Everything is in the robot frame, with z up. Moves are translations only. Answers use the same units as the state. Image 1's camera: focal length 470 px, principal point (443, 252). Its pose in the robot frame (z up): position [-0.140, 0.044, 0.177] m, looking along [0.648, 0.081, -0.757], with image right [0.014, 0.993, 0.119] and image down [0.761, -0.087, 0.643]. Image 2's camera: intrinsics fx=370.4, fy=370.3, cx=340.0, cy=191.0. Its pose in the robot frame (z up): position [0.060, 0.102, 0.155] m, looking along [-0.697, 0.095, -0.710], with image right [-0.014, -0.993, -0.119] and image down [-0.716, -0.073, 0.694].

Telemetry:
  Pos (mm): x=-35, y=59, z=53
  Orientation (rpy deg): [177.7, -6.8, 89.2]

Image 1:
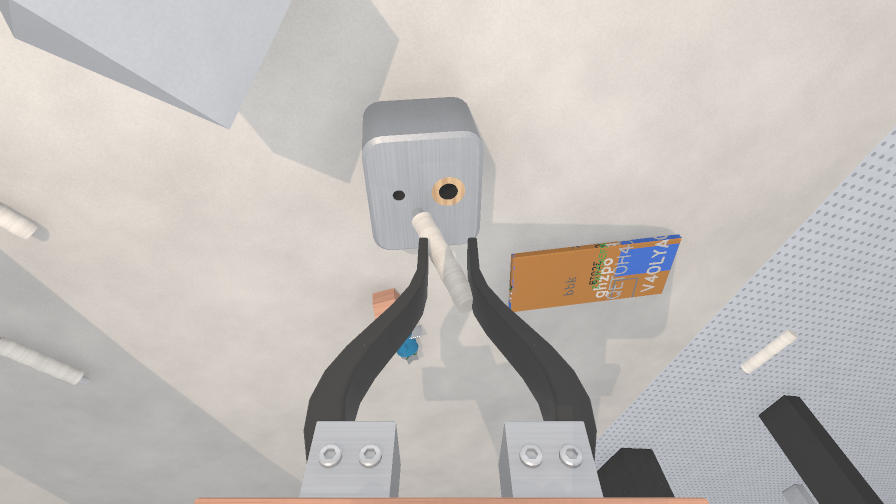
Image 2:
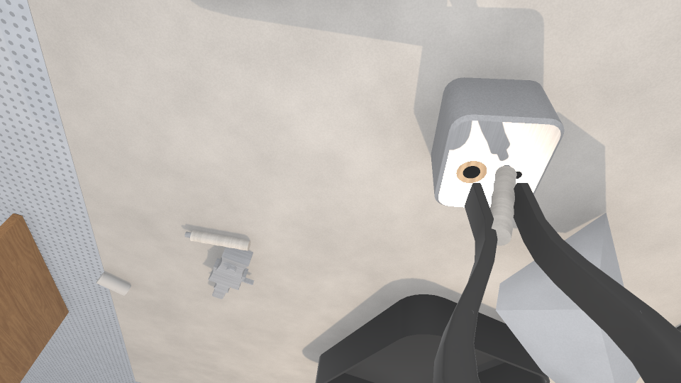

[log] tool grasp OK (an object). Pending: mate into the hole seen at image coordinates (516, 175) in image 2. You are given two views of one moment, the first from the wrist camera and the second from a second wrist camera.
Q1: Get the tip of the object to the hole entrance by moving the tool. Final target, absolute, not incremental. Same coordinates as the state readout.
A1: x=-41, y=53, z=50
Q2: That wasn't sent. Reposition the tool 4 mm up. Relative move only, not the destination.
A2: x=0, y=0, z=4
